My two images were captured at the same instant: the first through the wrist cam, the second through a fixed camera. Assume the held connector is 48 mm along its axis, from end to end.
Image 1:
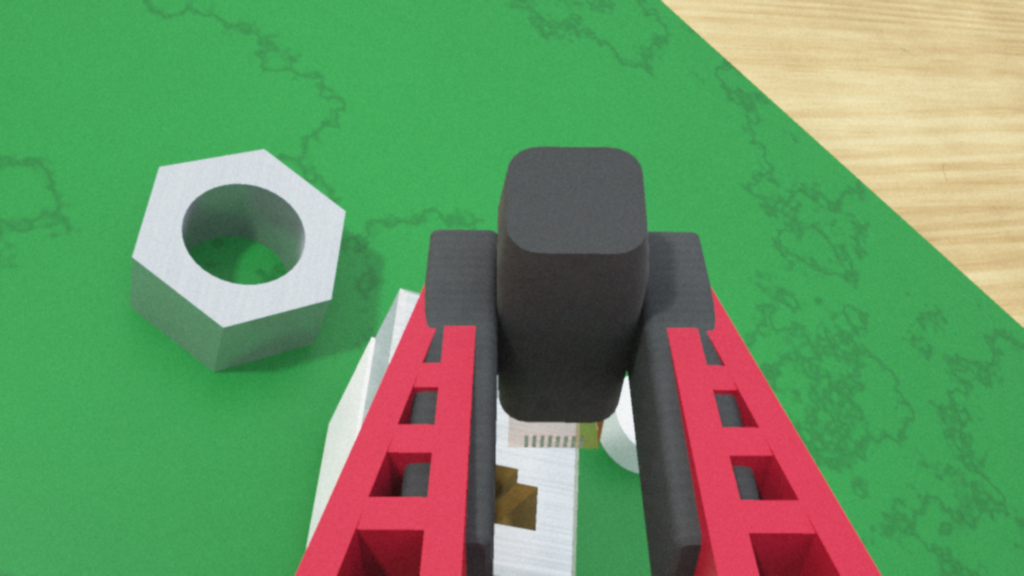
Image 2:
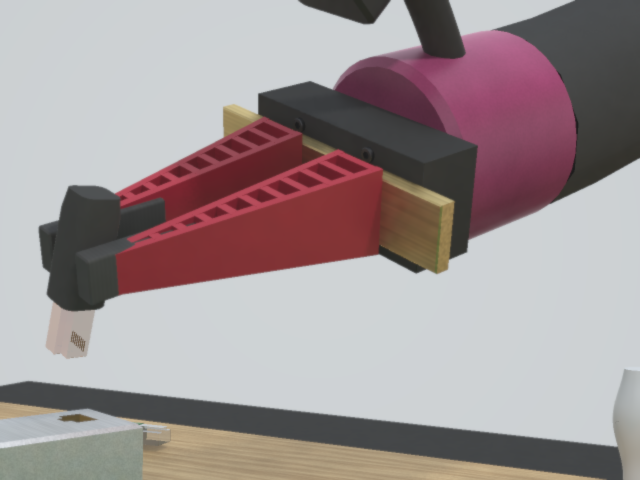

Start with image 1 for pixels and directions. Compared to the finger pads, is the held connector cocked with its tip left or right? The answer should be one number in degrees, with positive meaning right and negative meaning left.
0

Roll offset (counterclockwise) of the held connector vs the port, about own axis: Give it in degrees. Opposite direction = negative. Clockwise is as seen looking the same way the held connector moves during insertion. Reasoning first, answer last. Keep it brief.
Across its tip, its midline runs from (508, 424) to (597, 425)
Matched to the port, that would run from (508, 422) to (597, 428)
So it's rolled about 3° counterclockwise
So: 3

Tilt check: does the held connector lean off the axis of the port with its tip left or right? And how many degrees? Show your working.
Tip at (552, 425)
30 mm back along its center line: (565, 304)
If it were straight, that would be at (659, 317)
The difference has a component of 88.9 px left
At about 8.84 px/mm, that's 88.9 / 8.84 = 10.1 mm
Its tail end leans asin(10.1 / 30) = 20° that way, so its tip points right
So: right, 20°

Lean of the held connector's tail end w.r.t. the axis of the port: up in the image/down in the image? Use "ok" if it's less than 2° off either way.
ok

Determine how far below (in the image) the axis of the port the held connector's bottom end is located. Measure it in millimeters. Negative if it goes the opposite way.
-3.7

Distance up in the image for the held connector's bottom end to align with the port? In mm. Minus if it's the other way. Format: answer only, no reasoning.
-3.7

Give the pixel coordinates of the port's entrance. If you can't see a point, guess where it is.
(499, 501)

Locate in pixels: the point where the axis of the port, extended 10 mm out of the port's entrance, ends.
(523, 478)

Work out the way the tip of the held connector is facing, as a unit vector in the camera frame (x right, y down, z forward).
[-0.01, 0.53, 0.85]

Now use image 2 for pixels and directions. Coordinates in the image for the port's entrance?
(78, 418)

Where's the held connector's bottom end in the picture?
(66, 349)

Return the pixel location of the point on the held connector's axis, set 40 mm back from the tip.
(89, 218)

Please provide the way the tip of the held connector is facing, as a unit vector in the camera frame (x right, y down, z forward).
[-0.23, 0.93, 0.27]

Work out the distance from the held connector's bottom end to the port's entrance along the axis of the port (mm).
20.4 mm

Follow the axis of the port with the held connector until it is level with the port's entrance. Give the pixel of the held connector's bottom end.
(66, 419)

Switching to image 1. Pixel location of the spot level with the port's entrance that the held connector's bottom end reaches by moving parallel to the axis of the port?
(500, 477)

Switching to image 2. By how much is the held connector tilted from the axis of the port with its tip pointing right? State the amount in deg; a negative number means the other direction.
-9

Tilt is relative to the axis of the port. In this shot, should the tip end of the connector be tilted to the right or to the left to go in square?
It should be tilted to the right.
